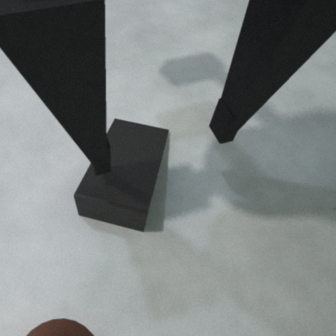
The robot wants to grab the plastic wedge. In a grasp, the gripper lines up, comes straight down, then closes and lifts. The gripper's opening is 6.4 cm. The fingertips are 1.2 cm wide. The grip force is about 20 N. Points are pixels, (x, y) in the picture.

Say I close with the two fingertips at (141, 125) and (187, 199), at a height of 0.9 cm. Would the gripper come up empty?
Yes
